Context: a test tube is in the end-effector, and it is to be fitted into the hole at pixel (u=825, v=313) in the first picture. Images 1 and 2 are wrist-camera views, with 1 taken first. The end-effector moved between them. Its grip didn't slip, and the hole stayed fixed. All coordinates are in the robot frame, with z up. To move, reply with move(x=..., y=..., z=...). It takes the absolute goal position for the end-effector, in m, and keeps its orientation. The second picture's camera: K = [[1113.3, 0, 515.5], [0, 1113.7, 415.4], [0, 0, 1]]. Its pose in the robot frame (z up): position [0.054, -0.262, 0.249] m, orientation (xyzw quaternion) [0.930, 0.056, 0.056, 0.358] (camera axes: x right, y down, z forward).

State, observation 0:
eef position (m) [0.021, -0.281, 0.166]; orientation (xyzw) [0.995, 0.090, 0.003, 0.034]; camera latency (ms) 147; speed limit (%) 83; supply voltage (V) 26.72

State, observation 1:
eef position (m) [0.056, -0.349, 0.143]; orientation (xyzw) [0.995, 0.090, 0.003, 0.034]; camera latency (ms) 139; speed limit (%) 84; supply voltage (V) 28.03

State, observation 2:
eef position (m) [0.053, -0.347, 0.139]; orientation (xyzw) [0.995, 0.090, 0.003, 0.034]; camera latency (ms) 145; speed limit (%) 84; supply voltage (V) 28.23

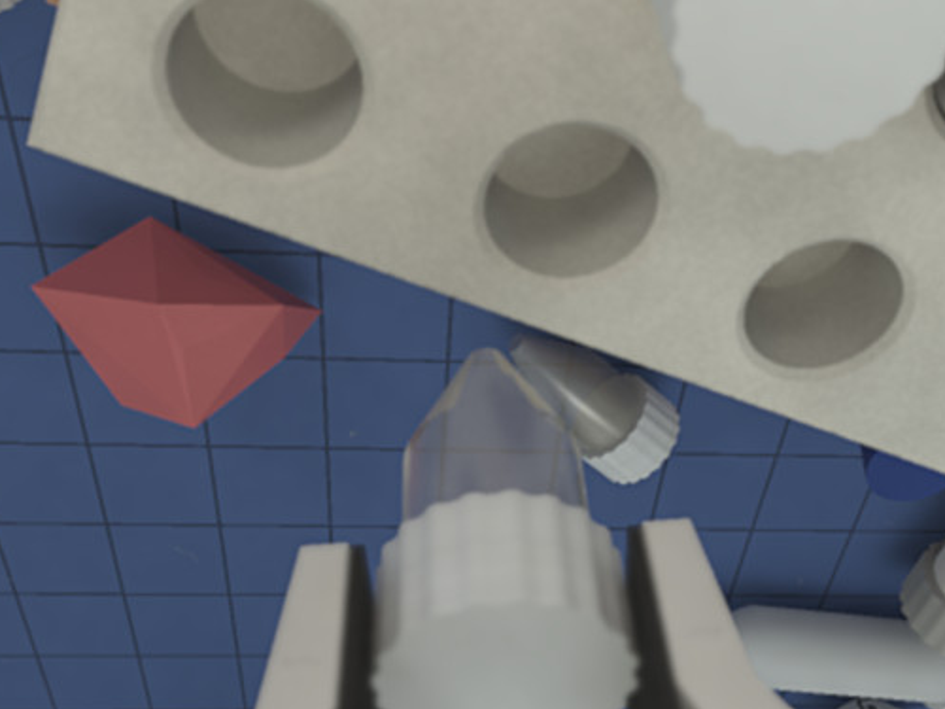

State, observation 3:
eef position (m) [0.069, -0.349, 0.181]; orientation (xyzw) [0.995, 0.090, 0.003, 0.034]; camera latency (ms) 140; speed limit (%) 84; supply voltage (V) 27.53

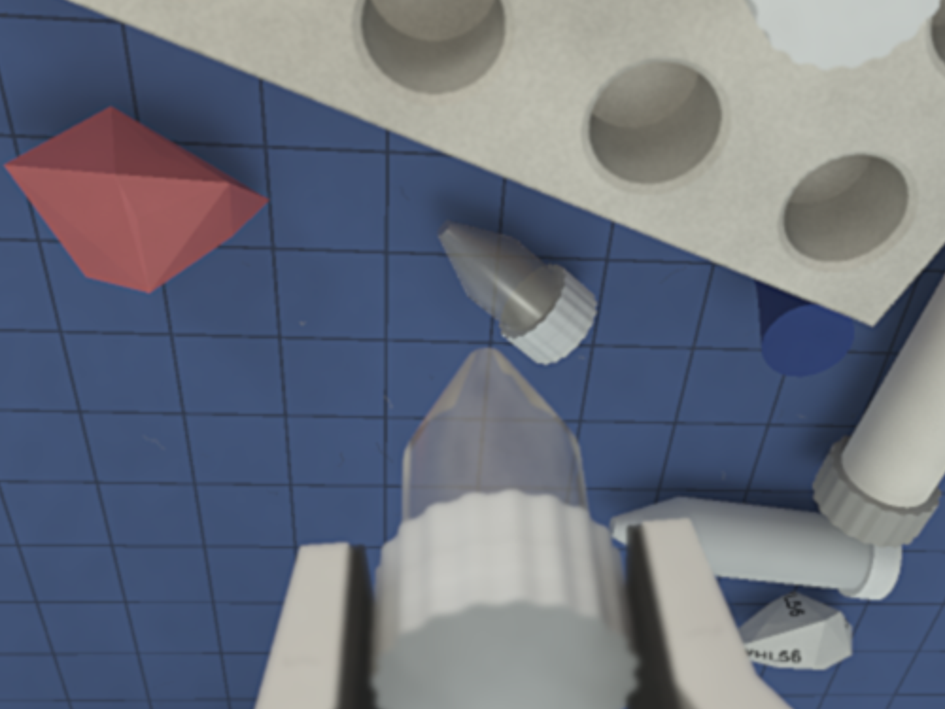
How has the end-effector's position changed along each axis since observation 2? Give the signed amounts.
[0.016, -0.002, 0.042]

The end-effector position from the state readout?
[0.069, -0.349, 0.181]
